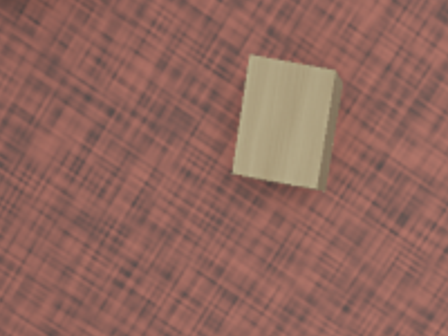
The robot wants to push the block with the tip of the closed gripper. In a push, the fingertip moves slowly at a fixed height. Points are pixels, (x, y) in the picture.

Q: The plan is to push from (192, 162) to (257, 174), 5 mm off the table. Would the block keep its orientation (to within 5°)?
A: No.

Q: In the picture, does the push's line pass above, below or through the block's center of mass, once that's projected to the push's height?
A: Below it

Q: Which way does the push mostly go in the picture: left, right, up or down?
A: right
